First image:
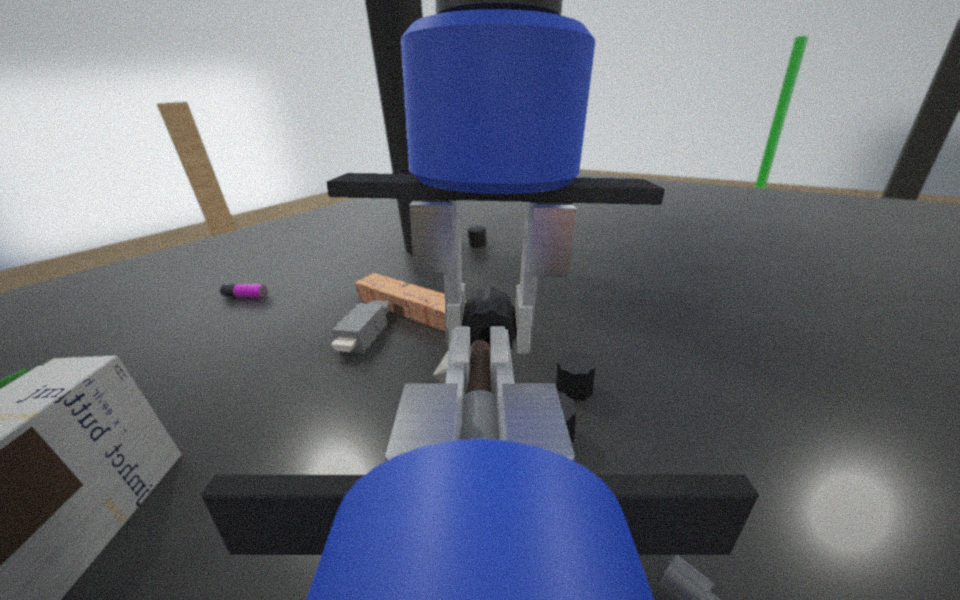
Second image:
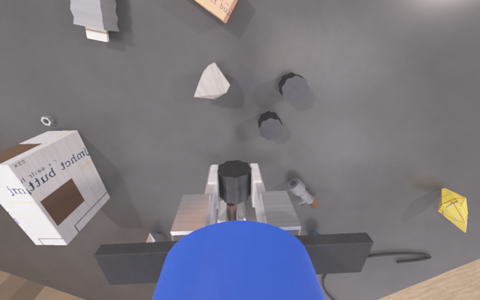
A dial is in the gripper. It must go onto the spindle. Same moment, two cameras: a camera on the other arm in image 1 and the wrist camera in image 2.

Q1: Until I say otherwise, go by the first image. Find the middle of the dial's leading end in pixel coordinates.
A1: [488, 334]

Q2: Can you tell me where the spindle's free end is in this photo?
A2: [479, 348]

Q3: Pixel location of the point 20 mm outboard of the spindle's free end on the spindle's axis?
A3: [479, 323]

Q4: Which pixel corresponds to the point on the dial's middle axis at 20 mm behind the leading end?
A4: [489, 312]

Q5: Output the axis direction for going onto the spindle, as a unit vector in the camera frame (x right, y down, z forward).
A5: [0.00, 0.44, -0.90]

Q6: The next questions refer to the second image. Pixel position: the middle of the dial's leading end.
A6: [235, 193]

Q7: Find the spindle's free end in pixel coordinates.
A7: [231, 202]

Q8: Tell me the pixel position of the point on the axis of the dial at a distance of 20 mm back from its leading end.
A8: [234, 172]

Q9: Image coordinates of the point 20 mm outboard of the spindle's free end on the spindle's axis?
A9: [229, 182]

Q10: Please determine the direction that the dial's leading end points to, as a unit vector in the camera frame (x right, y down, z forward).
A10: [0.01, 0.90, 0.44]

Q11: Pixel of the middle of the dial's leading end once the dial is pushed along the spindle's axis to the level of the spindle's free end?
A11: [235, 203]

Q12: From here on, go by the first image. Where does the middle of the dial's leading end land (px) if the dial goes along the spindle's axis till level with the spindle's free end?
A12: [489, 346]

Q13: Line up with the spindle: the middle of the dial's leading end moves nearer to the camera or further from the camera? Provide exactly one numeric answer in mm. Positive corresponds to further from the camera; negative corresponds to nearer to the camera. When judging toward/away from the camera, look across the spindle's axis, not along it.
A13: 0.5

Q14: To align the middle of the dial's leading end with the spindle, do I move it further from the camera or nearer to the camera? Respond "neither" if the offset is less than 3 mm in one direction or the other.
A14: neither

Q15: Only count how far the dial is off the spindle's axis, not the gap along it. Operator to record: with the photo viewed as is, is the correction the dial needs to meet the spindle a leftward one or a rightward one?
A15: Leftward

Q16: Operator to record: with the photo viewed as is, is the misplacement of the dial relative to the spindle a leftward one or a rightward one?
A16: Rightward
